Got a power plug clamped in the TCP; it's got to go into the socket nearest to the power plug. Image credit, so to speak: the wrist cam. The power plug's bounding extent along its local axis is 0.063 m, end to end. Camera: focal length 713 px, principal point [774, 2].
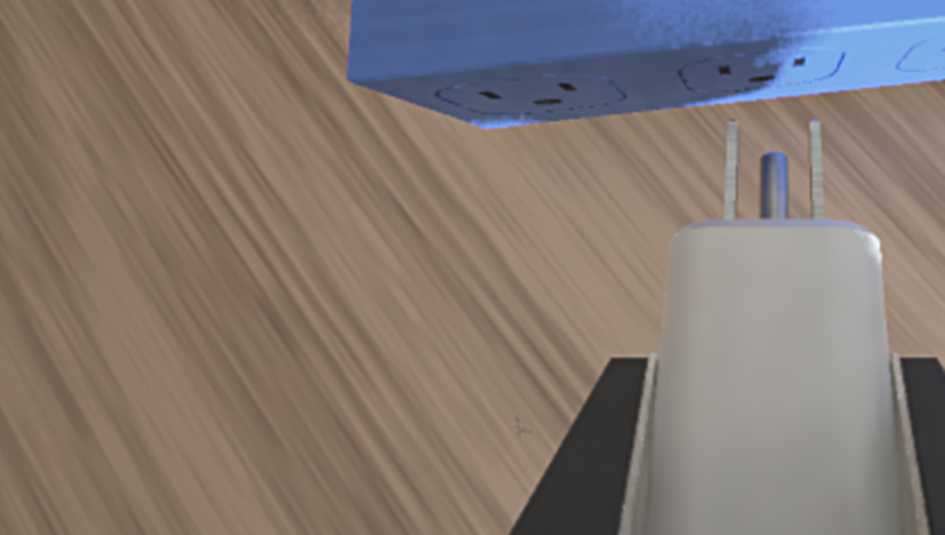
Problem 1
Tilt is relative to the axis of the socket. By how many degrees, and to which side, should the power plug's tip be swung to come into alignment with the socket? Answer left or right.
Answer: 6 degrees, left
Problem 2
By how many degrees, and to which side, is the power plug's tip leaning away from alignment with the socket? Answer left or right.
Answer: 6 degrees, right
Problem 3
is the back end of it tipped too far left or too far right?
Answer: left
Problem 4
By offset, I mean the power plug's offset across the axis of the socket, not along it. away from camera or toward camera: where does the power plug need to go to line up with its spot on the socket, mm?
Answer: away from camera, 4.9 mm
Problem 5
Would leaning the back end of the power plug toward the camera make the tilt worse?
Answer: Yes
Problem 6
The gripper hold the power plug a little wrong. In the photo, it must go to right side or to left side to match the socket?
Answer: Left side
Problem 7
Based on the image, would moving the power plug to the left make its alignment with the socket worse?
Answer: No
